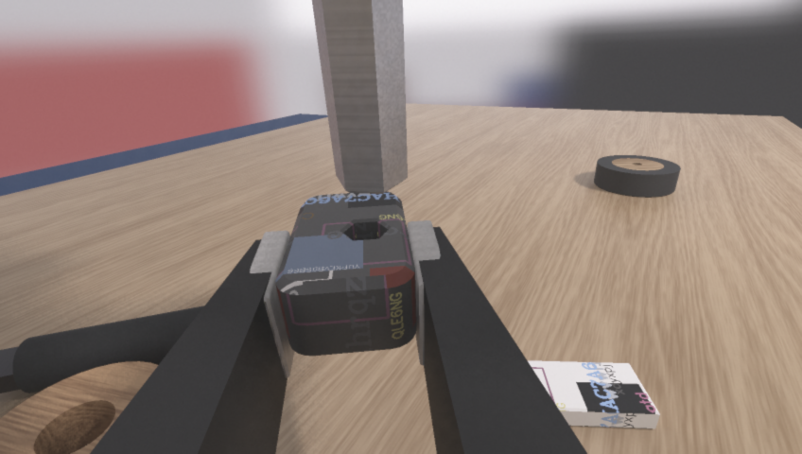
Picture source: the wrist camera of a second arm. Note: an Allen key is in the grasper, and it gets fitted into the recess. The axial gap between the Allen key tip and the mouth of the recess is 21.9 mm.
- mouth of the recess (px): (365, 228)
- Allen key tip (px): (371, 180)
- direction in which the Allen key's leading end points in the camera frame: [0.03, 0.83, 0.55]
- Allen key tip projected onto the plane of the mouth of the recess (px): (382, 316)
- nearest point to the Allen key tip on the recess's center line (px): (356, 126)
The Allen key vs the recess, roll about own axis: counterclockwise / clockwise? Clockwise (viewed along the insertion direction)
clockwise
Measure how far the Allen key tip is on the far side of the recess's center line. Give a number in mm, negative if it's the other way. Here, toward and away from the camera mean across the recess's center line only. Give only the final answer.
-28.6
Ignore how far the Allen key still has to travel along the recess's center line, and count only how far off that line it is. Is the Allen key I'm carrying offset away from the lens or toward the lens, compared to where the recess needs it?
It's offset toward the lens.
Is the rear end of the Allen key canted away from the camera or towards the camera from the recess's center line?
towards
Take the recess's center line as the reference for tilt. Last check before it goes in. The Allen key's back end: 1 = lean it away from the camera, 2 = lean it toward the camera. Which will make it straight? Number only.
1
